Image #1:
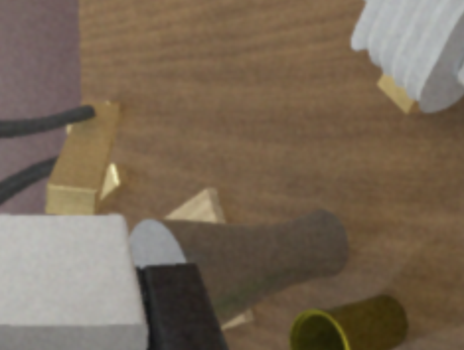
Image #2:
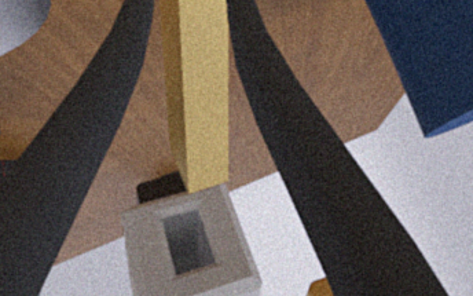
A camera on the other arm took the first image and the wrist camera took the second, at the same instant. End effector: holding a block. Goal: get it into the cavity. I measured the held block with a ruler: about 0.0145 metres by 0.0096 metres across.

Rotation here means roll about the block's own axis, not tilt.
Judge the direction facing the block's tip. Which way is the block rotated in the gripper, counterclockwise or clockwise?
Clockwise
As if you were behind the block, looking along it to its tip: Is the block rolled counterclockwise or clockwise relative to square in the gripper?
Counterclockwise
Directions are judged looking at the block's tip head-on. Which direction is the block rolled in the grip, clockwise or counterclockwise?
Clockwise
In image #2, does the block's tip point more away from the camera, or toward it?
Away
